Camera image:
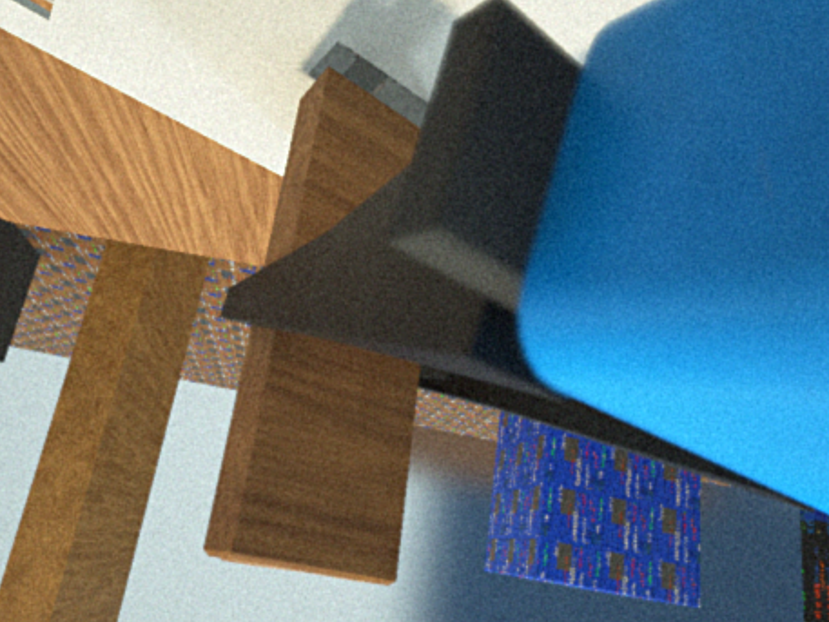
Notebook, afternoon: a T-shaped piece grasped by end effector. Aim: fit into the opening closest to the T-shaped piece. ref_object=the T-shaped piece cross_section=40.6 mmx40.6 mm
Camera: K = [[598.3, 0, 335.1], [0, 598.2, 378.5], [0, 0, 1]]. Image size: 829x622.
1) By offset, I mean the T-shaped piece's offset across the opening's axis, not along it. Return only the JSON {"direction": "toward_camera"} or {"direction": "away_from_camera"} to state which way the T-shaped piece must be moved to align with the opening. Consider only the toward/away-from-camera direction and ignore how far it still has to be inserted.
{"direction": "toward_camera"}
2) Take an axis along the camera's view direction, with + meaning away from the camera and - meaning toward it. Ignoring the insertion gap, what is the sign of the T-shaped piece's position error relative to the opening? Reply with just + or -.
+
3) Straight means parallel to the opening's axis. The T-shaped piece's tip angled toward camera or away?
away
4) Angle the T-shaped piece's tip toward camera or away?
toward
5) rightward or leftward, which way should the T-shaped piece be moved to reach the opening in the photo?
rightward
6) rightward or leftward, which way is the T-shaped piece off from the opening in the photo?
leftward
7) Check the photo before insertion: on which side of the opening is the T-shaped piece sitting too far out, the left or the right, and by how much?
The left, 1.4 mm
